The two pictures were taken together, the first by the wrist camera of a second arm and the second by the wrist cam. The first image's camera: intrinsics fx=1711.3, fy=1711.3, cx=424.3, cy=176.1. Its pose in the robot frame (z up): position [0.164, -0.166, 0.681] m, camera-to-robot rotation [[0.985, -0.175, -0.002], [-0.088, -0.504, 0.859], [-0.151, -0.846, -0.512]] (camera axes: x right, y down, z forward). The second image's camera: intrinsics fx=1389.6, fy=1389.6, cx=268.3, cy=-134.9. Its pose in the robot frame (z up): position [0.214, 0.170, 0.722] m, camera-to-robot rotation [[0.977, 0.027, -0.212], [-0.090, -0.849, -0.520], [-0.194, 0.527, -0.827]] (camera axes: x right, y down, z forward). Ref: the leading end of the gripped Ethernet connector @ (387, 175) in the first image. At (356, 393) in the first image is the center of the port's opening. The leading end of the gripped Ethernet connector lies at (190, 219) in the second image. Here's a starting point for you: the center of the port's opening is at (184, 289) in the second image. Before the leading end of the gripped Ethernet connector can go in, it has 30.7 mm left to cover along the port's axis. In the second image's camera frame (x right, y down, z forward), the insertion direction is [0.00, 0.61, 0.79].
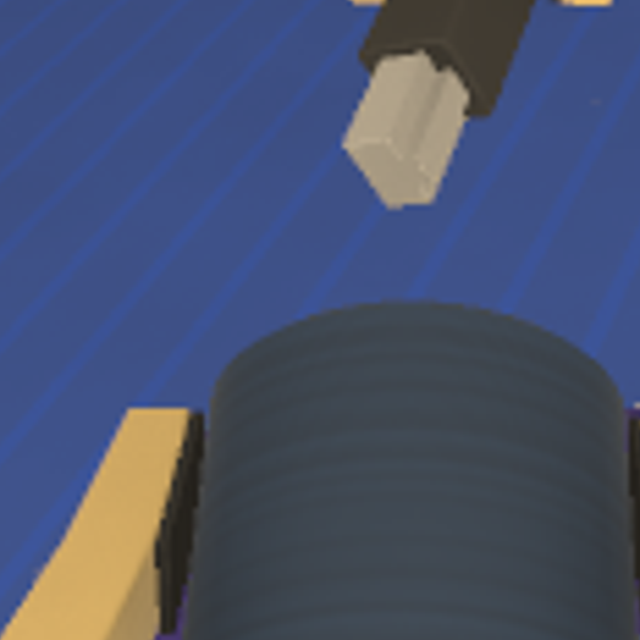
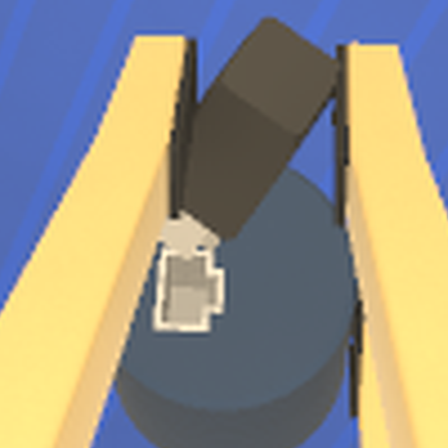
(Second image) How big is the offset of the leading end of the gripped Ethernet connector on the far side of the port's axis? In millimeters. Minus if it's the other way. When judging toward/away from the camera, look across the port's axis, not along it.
-1.1
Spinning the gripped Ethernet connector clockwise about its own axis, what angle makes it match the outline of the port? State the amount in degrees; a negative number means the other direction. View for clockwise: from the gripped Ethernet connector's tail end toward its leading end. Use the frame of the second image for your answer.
-28
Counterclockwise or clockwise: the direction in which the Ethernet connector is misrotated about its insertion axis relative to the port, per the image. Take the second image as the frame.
clockwise
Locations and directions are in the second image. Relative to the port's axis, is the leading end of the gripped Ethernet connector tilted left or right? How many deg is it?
16° left
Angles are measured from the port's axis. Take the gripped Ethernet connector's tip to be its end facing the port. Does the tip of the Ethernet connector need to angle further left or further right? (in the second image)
Further right
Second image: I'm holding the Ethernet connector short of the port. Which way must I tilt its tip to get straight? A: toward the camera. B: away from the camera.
A
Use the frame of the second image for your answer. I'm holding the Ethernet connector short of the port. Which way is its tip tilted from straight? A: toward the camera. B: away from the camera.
B
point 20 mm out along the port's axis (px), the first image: (364, 248)
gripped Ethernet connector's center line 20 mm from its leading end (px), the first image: (436, 59)
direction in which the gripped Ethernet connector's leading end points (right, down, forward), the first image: [-0.30, 0.74, -0.60]
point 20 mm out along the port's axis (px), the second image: (178, 242)
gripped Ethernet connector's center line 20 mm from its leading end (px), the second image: (224, 166)
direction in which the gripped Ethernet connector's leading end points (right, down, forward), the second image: [-0.28, 0.57, 0.77]
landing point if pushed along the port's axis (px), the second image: (197, 293)
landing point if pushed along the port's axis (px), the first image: (377, 390)
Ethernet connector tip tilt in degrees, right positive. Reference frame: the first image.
-16
